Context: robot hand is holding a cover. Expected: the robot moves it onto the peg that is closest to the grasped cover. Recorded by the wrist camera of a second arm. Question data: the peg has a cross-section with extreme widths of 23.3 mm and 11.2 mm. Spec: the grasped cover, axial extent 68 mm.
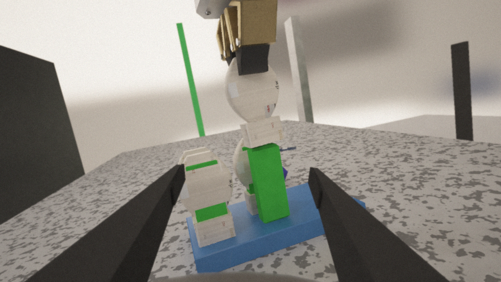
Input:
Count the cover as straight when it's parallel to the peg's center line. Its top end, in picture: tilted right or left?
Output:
left
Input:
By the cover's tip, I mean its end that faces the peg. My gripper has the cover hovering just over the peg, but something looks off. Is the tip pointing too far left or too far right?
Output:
Too far right.
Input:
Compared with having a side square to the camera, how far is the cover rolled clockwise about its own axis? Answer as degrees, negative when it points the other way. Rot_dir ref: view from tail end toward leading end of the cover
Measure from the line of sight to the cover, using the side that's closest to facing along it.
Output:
-19
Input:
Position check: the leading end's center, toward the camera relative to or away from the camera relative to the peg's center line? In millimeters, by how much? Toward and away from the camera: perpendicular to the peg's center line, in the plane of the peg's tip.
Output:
Unclear from this view: probably between 13.0 mm toward and 6.0 mm away. A closer look or another angle would help.
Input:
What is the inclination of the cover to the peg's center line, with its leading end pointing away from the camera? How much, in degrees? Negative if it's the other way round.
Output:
-1
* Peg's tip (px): (262, 145)
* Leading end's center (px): (264, 142)
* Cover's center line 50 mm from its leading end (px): (249, 79)
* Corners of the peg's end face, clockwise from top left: (249, 147), (271, 142), (275, 143), (252, 148)
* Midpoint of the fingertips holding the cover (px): (248, 75)
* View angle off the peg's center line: 80°
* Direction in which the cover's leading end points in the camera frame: [0.23, 0.96, 0.13]
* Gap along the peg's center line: 2.4 mm
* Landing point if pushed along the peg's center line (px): (265, 145)
